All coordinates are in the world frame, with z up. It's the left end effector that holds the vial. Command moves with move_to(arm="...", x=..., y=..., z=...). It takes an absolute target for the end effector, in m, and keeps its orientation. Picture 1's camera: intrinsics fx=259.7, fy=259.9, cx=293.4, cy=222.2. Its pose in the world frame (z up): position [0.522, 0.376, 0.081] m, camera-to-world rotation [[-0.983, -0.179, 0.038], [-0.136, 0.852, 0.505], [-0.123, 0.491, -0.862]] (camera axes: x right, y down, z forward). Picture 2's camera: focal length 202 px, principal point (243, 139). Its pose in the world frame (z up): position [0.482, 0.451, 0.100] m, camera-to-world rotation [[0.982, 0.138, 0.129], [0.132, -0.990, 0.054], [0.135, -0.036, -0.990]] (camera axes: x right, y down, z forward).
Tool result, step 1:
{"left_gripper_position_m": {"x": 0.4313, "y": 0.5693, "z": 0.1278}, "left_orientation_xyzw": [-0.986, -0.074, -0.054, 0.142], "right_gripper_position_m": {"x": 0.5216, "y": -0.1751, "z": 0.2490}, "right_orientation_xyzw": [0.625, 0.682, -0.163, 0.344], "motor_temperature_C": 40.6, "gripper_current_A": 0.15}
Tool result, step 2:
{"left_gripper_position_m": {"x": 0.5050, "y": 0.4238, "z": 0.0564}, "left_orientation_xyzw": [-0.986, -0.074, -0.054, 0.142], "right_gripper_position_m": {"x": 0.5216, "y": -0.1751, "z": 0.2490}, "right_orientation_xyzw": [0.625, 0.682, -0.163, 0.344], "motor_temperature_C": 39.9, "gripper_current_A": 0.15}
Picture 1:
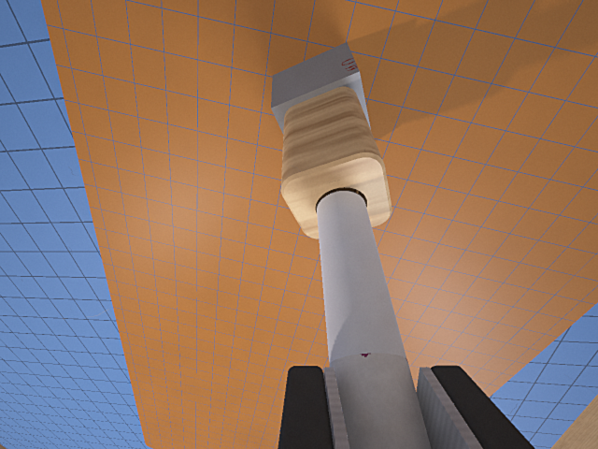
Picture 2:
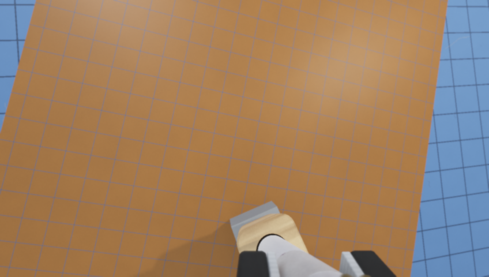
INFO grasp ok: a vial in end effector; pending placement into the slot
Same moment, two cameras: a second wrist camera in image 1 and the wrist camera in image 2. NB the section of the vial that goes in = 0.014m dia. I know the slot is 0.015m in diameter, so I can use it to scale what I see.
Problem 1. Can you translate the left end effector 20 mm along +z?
move_to(arm="left", x=0.5050, y=0.4238, z=0.0764)
